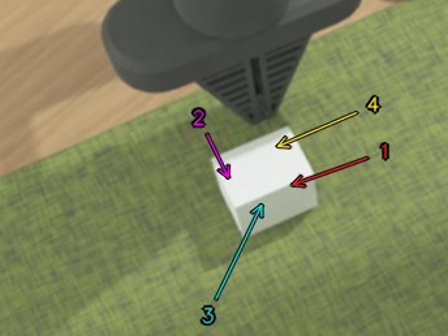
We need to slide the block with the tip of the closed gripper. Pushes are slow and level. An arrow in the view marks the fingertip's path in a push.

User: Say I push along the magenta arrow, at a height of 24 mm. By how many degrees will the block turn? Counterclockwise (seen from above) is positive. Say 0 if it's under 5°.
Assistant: 16

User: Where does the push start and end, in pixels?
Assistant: From [207, 134] to [228, 177]
